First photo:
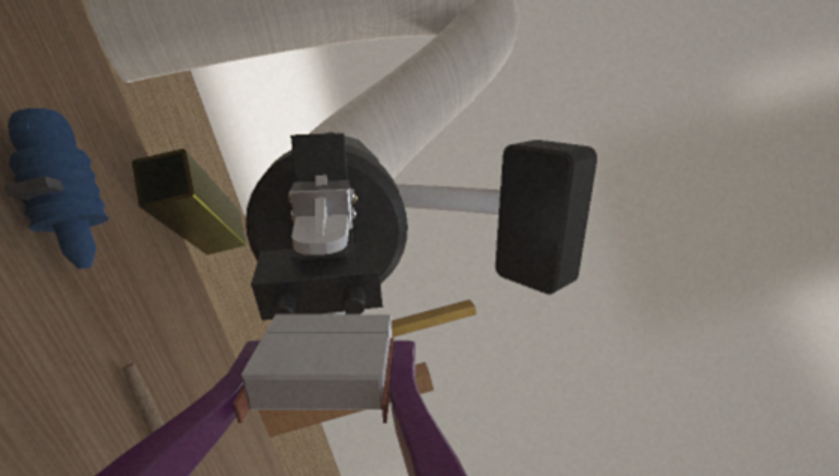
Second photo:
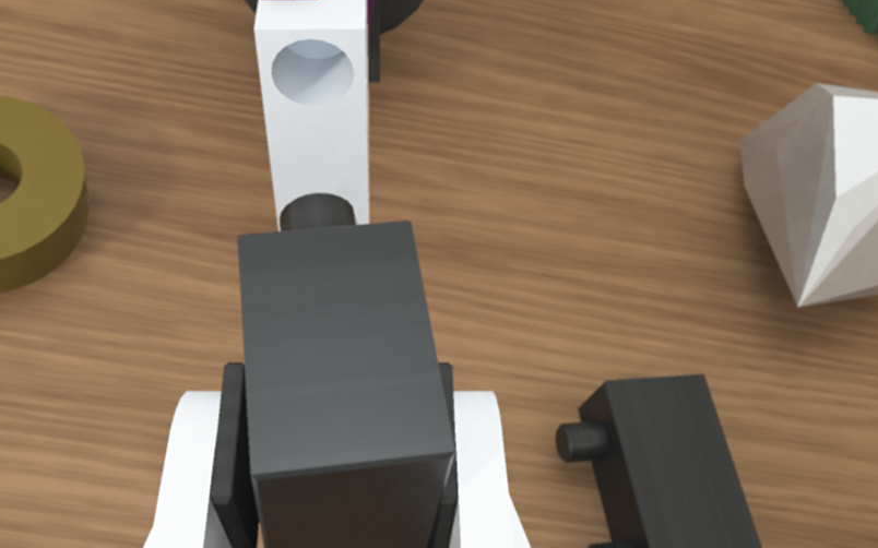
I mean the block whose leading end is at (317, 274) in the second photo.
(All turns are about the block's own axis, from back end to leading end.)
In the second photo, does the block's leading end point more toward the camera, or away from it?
Away

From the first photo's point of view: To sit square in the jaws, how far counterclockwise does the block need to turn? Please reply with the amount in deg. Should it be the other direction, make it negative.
-3

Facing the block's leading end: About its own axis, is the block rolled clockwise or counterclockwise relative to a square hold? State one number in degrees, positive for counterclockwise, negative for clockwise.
+3
